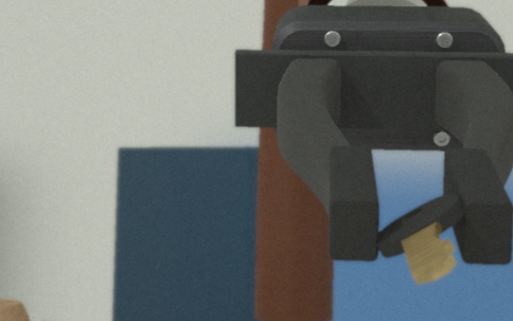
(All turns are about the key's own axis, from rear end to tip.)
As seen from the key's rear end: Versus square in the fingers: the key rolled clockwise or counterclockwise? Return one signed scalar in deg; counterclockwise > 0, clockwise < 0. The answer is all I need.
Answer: -31
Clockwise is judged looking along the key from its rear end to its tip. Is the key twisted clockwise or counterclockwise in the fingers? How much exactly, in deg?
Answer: 31 deg clockwise
